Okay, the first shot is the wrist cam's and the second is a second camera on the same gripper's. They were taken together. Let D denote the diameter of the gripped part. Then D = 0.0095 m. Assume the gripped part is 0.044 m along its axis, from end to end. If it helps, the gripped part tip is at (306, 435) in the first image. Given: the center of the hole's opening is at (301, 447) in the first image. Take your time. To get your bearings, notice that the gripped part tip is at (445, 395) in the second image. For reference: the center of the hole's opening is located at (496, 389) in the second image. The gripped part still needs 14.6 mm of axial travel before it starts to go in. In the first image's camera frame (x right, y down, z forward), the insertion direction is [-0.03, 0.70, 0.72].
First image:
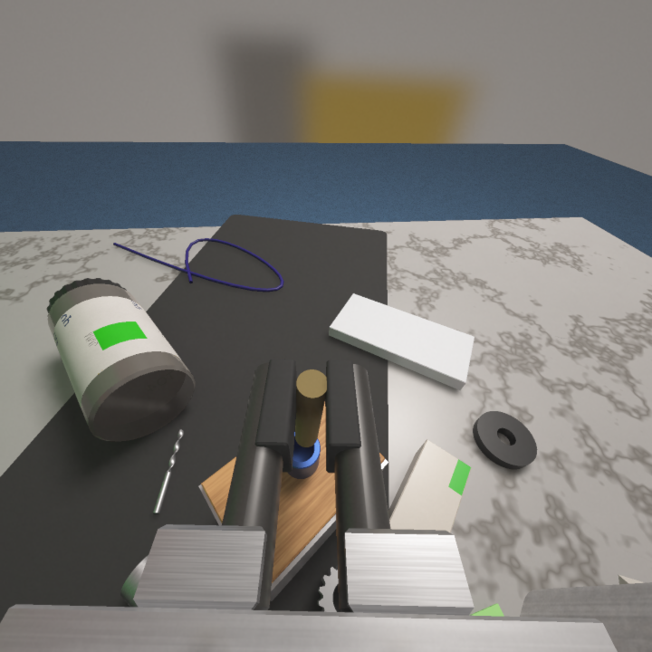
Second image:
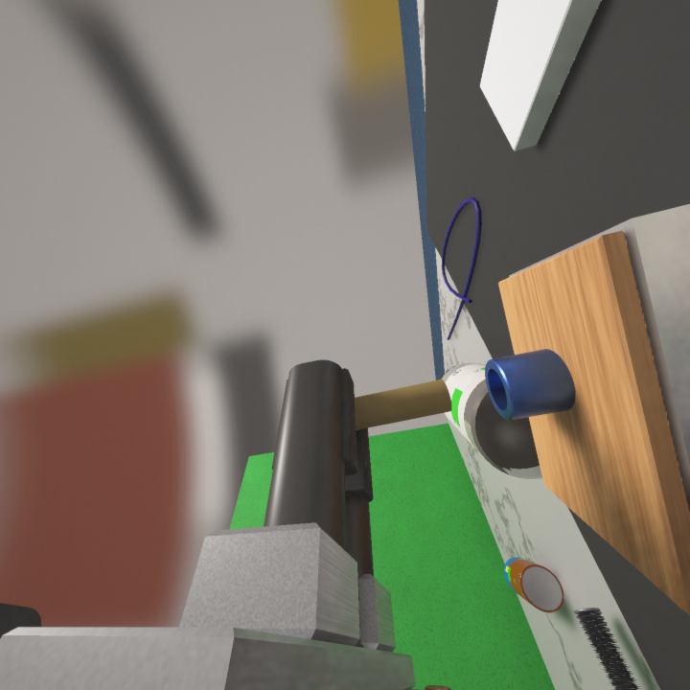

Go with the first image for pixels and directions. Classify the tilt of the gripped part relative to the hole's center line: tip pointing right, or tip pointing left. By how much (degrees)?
Left, 2°

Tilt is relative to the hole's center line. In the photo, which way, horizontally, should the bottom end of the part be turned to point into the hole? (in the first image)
Right

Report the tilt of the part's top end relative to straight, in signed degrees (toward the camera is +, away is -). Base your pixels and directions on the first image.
+3°

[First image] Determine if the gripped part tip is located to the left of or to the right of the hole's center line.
Right

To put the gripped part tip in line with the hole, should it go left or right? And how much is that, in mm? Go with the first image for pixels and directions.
Left, 2.2 mm

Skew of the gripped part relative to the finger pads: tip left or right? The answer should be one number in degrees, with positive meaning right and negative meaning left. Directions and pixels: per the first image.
-4
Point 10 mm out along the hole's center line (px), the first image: (301, 438)
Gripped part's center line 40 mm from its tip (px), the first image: (311, 389)
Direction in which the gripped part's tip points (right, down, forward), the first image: [-0.06, 0.66, 0.75]
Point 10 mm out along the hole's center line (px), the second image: (461, 395)
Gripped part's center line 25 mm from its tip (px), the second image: (361, 412)
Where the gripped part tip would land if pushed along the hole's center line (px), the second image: (498, 385)
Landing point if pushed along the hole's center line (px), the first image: (306, 448)
